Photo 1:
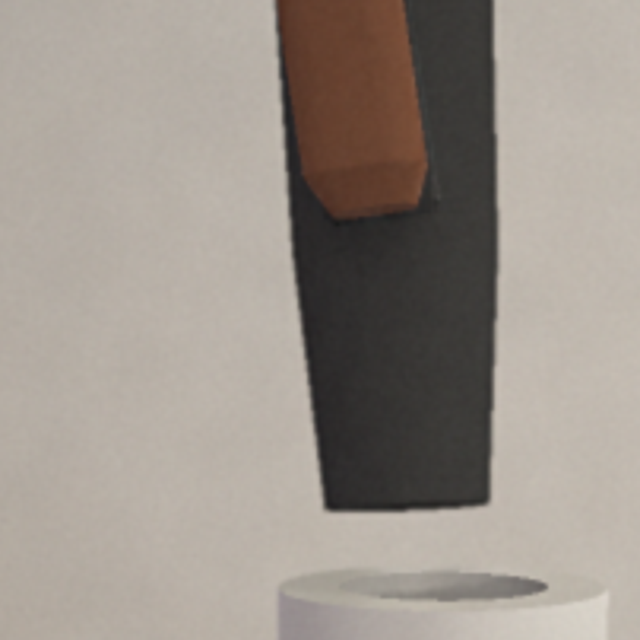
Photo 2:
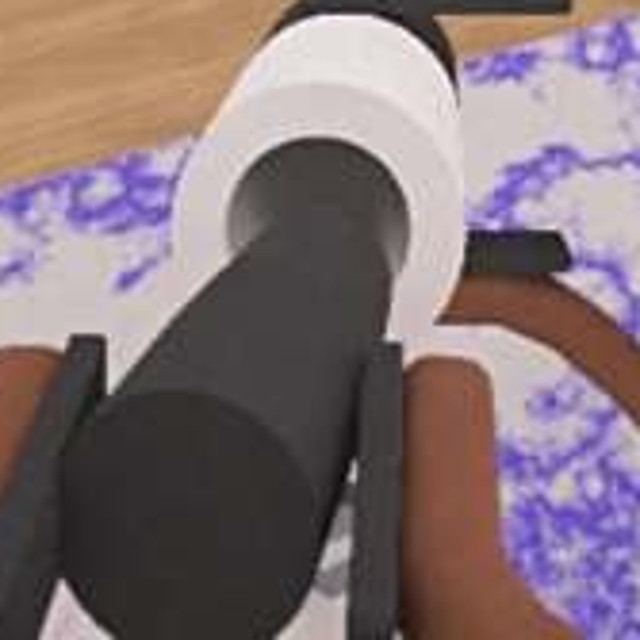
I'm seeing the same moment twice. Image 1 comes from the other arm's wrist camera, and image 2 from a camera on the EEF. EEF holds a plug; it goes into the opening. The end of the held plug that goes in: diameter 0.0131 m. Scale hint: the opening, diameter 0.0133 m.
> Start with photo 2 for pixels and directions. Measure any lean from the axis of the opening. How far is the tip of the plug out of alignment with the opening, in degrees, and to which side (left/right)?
6 degrees, right

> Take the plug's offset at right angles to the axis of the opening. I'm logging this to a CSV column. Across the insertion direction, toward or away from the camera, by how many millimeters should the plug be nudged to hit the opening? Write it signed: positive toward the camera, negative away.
2

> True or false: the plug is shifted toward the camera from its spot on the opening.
False

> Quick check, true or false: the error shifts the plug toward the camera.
False

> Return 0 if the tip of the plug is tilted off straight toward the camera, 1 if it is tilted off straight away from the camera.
0

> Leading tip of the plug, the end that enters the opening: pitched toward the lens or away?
Toward the lens

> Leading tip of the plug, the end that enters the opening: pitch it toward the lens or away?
Away

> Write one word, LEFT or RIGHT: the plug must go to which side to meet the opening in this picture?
LEFT

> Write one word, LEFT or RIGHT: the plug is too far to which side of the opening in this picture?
RIGHT
